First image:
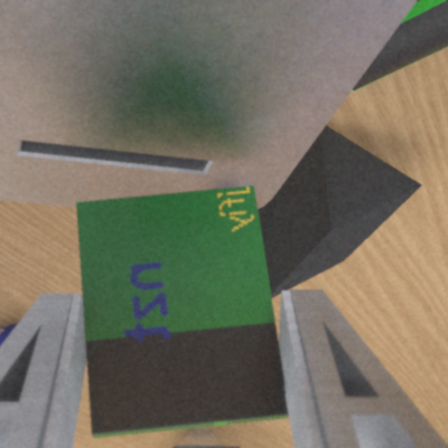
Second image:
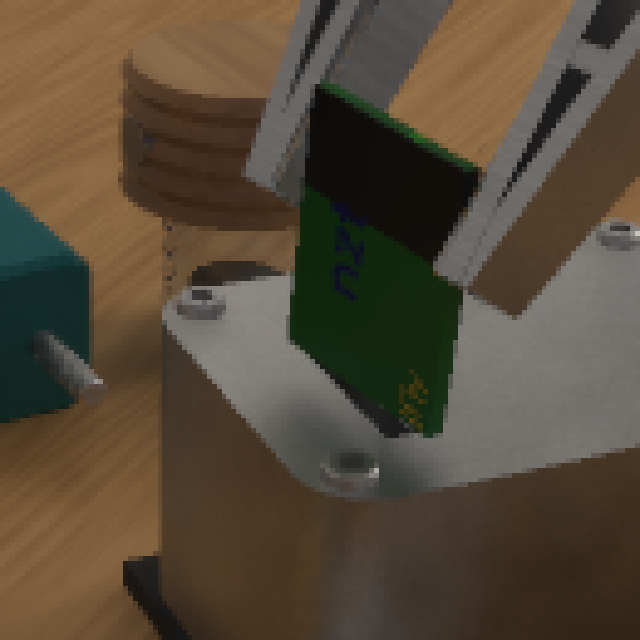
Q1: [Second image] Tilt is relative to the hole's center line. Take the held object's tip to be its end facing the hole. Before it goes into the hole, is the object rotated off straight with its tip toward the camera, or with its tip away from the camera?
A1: It's rotated with its tip away from the camera.

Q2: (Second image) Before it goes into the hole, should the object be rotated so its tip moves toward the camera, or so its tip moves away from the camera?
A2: It should be rotated so its tip moves toward the camera.

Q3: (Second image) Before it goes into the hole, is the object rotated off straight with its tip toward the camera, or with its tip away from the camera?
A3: It's rotated with its tip away from the camera.

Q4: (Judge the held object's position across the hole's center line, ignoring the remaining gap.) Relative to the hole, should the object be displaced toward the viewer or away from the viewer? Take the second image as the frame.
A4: Away from the viewer

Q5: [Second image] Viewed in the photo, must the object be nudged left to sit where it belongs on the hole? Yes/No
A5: Yes

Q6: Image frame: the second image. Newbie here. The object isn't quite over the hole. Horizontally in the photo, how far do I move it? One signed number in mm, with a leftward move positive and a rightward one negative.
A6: +1 mm

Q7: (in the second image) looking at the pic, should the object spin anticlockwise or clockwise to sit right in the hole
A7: clockwise

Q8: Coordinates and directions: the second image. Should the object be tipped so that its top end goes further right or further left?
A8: left

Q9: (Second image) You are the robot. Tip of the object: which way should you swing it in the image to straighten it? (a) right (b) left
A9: a

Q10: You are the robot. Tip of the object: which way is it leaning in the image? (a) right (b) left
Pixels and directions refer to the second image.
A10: b
